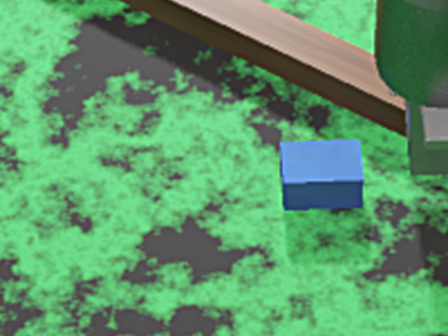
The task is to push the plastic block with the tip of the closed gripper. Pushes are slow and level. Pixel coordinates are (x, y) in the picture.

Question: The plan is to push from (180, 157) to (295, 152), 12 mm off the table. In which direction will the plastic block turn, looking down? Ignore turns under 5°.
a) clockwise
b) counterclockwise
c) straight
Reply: a
